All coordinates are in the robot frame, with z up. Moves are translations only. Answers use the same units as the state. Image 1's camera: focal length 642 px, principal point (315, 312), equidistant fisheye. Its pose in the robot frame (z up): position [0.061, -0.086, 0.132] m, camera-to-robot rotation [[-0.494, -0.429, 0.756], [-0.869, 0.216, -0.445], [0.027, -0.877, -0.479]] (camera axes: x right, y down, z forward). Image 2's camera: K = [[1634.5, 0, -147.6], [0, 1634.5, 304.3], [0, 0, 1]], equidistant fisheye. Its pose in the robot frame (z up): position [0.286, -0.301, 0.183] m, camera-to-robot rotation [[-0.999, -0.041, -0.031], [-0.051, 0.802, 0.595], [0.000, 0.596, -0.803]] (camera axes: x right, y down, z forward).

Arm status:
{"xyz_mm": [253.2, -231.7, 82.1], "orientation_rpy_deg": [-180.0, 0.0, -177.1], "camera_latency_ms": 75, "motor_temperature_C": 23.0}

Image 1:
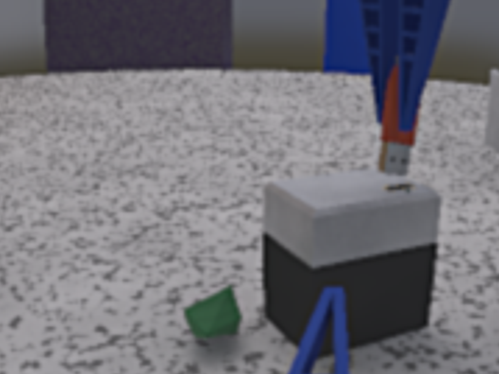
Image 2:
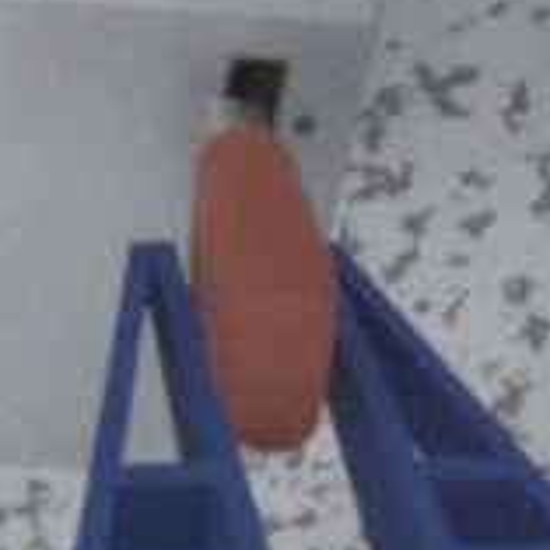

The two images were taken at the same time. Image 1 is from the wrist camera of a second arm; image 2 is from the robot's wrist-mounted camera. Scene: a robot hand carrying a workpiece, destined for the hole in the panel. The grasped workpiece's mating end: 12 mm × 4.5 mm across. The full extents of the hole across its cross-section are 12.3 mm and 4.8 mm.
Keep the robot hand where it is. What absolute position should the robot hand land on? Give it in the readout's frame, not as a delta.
[253.2, -231.7, 82.1]
